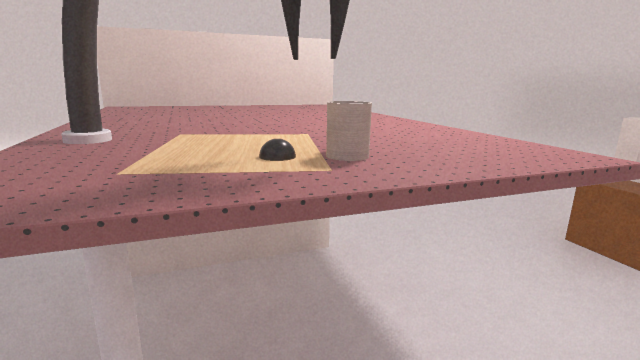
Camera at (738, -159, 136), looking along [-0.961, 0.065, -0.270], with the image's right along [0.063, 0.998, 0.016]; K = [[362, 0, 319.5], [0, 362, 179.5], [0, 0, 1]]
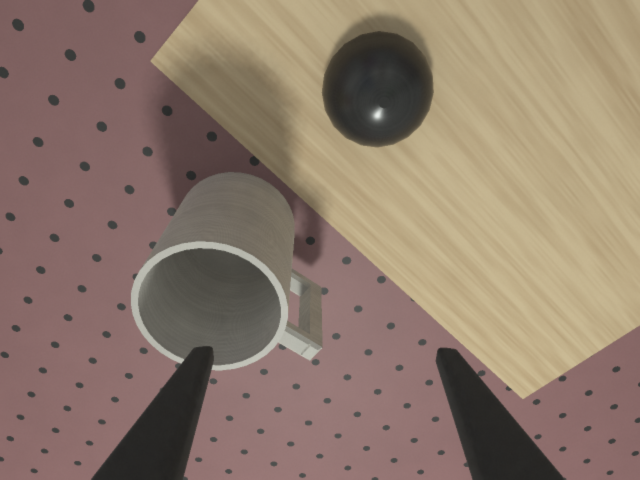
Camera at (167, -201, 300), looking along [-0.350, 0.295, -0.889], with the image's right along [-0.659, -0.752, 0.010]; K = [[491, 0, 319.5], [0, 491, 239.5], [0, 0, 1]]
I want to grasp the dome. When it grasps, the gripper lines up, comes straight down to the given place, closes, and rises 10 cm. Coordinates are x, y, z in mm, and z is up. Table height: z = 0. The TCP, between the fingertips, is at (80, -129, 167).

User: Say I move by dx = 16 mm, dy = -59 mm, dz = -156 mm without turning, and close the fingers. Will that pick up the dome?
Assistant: Yes.

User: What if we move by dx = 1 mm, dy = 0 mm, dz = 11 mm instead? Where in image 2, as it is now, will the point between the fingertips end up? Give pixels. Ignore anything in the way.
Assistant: (323, 375)

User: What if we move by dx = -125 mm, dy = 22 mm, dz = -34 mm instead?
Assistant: (451, 476)

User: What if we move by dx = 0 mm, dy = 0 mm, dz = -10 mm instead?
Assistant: (324, 336)
